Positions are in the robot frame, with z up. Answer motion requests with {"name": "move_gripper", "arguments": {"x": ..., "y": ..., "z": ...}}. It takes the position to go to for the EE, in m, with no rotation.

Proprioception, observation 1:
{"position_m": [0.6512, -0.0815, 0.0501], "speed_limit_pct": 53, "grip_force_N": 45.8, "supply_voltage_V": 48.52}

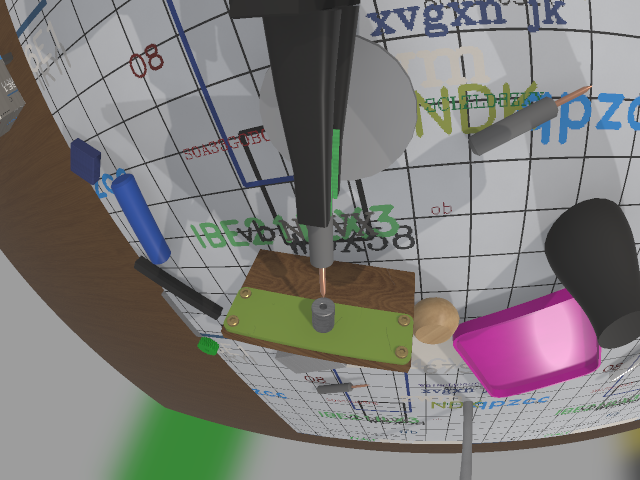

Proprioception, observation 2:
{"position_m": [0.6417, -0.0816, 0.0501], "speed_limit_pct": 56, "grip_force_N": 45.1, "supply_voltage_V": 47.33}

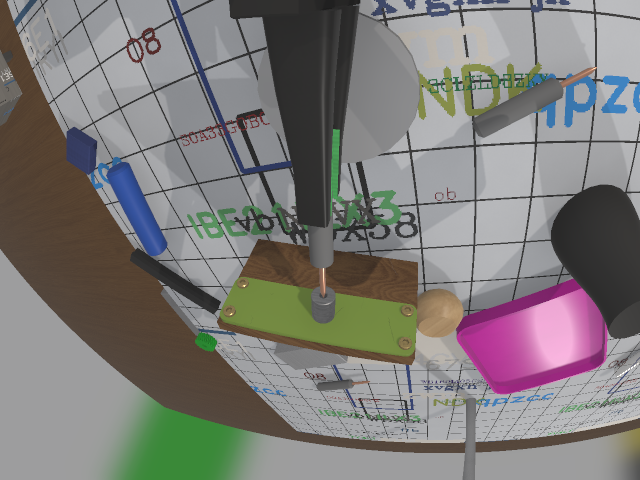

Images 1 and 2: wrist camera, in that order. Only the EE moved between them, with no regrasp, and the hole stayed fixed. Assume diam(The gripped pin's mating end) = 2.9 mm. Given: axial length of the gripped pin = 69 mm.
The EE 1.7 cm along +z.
{"name": "move_gripper", "arguments": {"x": 0.6417, "y": -0.0816, "z": 0.0671}}
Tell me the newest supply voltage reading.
47.33 V
